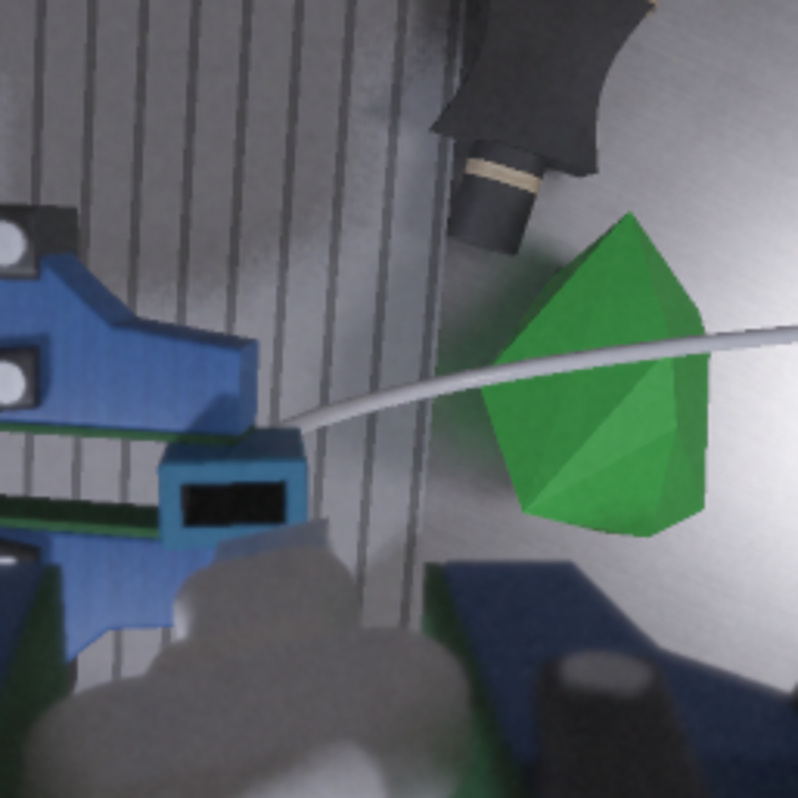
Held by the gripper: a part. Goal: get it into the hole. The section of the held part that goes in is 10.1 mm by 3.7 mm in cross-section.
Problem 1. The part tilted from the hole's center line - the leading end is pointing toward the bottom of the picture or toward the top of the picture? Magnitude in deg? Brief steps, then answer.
Leading end at [278, 547]
50 mm back along its center line: [239, 781]
If it were straight, that would be at [292, 758]
The difference has a component of 23.8 px toward the bottom of the picture
At about 17.1 px/mm, that's 23.8 / 17.1 = 1.4 mm
Its back end leans asin(1.4 / 50) = 2° that way, so its leading end points toward the top of the picture
Answer: up, 2°
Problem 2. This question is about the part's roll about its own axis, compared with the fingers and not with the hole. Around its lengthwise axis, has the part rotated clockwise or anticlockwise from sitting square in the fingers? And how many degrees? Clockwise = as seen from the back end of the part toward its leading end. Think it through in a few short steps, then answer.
Across its leading end, its midline runs from [226, 558] to [330, 536]
Square in the fingers, that would run from [224, 546] to [331, 548]
So it's rolled about 13° anticlockwise
Answer: anticlockwise, 13°
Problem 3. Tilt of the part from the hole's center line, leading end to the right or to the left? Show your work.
Leading end at [278, 547]
50 mm back along its center line: [239, 781]
If it were straight, that would be at [292, 758]
The difference has a component of 53.3 px to the left
At about 18.28 px/mm, that's 53.3 / 18.28 = 2.9 mm
Its back end leans asin(2.9 / 50) = 3° that way, so its leading end points to the right
Answer: right
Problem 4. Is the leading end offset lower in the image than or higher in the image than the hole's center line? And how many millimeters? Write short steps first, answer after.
Leading end at [278, 547], hole at [233, 504]
Gap along the axis ≈ 23.1 mm
Pushed straight in, it lands at [274, 496]
Its miss has a component of 7.6 px toward the top of the picture
Scale that way ≈ 9.29 px/mm
Offset = 7.6 / 9.29 = 0.8 mm
Answer: higher, 0.8 mm
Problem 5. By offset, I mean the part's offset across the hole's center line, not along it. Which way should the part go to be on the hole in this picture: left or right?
left
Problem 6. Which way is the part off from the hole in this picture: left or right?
right
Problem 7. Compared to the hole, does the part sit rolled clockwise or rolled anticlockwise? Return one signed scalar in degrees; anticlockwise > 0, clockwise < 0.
12
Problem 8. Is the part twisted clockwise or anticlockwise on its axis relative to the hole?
anticlockwise
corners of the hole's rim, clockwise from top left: [179, 483], [286, 480], [287, 525], [181, 528]
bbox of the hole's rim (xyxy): [179, 480, 287, 528]
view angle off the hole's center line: 12°
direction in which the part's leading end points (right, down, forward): [0.07, -0.26, 0.96]
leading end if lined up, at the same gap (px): [230, 556]
